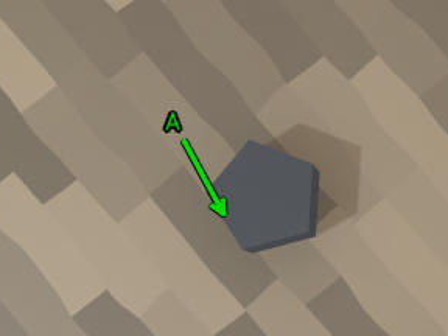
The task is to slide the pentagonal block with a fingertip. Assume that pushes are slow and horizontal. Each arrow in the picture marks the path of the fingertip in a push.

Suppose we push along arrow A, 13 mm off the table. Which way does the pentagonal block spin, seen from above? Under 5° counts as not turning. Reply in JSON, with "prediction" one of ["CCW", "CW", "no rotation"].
{"prediction": "CCW"}
